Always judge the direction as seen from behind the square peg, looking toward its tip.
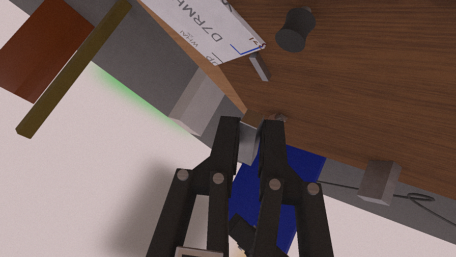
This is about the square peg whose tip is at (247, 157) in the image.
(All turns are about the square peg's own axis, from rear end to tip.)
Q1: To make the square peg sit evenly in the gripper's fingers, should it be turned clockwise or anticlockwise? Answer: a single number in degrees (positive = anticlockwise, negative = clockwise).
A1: +22
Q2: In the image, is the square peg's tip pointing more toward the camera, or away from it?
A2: away
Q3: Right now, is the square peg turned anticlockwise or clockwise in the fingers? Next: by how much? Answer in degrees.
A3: clockwise, 22°
